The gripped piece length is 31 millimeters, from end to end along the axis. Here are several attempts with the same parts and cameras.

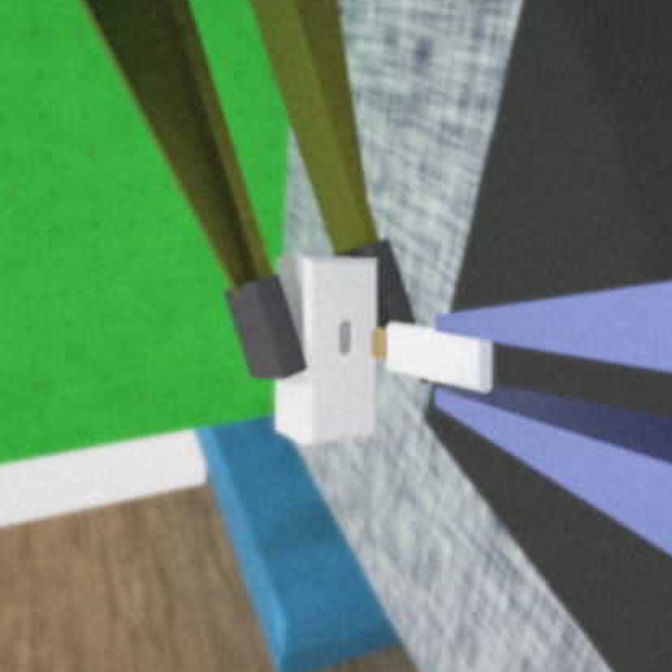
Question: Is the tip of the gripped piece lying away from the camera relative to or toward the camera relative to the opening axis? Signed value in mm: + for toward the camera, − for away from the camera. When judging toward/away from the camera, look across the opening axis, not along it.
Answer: 0.0
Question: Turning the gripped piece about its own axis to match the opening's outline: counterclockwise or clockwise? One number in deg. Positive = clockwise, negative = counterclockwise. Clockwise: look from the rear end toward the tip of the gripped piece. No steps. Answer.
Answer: 0
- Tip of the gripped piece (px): [376, 342]
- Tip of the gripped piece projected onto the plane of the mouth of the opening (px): [346, 337]
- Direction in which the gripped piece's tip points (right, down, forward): [-0.43, 0.00, 0.90]

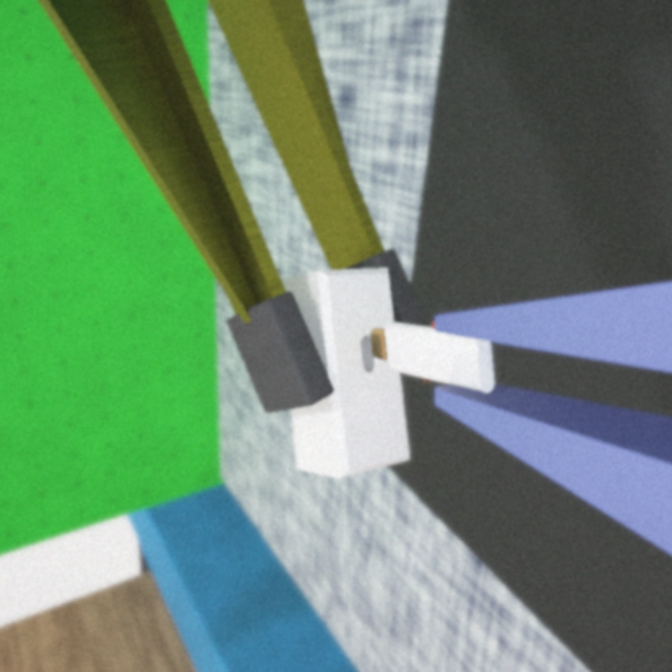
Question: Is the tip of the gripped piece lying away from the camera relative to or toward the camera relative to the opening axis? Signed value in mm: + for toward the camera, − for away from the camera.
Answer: -1.4
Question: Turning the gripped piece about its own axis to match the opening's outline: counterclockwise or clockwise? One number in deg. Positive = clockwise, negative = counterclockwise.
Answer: +4
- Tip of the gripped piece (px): [376, 342]
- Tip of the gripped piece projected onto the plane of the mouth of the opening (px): [373, 343]
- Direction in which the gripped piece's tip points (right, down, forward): [-0.43, 0.00, 0.90]

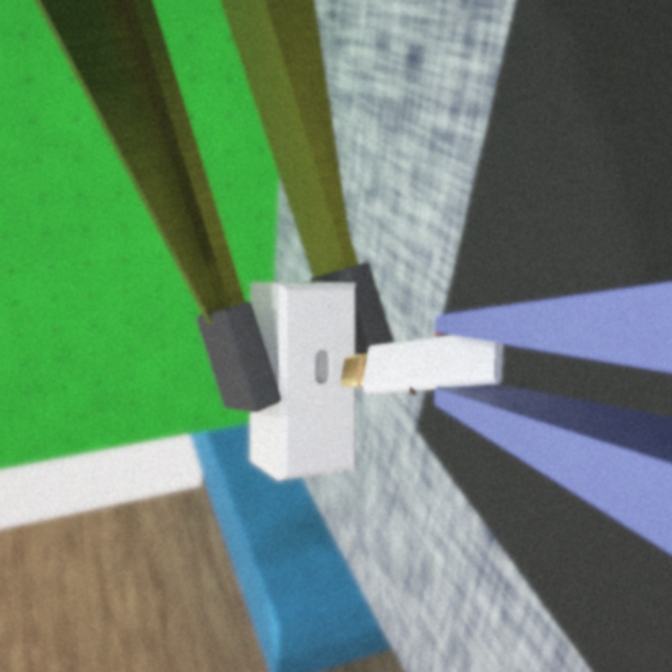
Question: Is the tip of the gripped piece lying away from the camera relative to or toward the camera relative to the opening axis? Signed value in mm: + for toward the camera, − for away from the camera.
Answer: +1.3
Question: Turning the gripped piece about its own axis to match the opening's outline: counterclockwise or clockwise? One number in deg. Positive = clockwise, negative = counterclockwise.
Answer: -28
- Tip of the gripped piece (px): [345, 371]
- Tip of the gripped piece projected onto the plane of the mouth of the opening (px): [317, 364]
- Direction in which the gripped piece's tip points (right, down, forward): [-0.73, 0.19, 0.66]

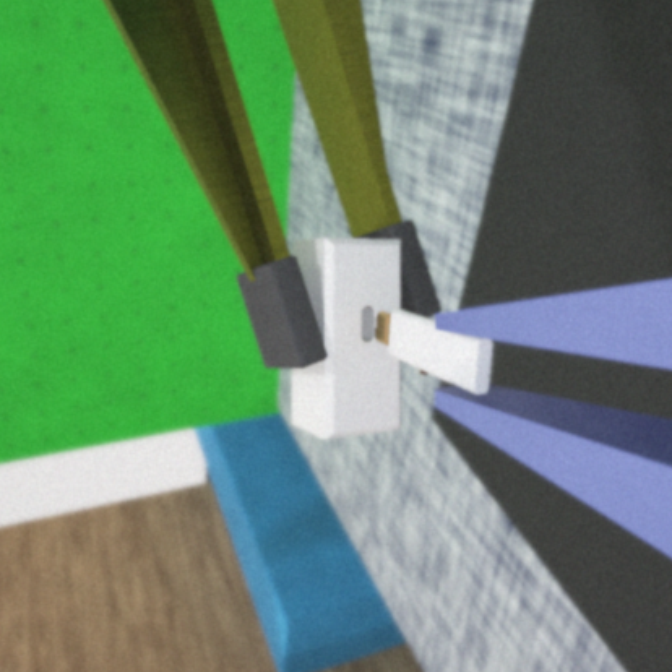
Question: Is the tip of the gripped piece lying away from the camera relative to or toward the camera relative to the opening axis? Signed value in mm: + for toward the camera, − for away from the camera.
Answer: -1.7
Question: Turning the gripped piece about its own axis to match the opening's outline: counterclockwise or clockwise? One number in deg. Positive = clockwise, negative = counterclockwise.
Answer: 0
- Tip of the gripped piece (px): [380, 326]
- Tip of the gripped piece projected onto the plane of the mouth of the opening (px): [375, 325]
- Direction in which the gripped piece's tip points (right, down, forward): [-0.39, -0.13, 0.91]

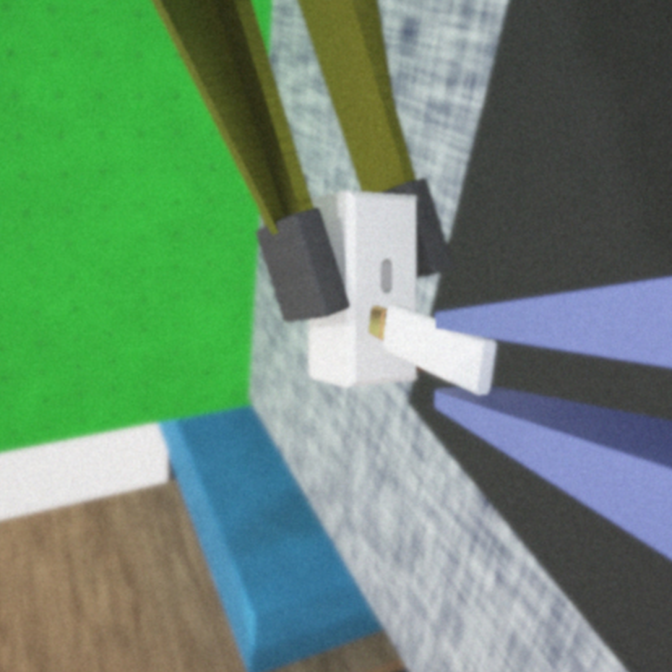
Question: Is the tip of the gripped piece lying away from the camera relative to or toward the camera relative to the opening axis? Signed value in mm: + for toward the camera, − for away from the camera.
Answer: +5.4
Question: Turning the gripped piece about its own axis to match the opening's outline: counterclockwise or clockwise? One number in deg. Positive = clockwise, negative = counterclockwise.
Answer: -1
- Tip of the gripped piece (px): [374, 320]
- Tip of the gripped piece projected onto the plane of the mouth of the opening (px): [364, 318]
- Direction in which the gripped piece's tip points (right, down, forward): [-0.45, -0.18, 0.87]

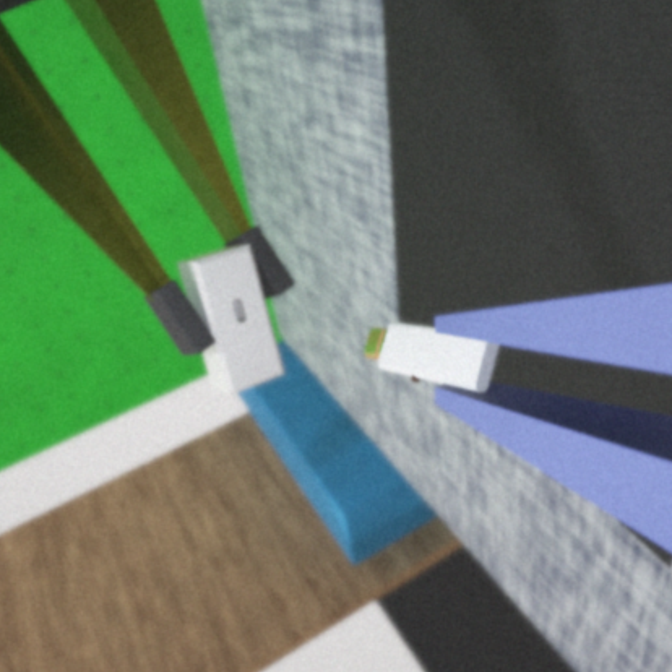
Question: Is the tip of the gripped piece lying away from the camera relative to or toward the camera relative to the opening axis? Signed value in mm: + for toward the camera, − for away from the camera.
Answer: -3.6
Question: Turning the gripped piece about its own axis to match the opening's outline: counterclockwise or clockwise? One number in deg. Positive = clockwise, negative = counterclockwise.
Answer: -37
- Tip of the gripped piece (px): [371, 342]
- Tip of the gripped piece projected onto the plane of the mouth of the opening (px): [250, 319]
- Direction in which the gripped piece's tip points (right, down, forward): [-0.48, -0.01, 0.88]

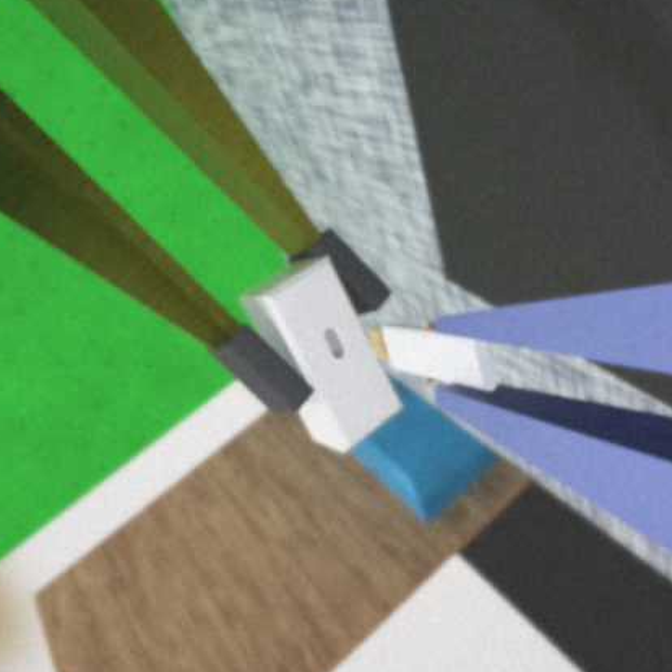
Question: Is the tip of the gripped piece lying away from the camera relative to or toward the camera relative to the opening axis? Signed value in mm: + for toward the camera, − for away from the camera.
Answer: -1.1
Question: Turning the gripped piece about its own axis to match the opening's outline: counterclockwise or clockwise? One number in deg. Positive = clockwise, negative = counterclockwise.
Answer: -10
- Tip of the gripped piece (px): [376, 342]
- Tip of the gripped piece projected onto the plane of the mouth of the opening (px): [339, 339]
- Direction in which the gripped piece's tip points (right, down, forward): [-0.43, 0.00, 0.90]
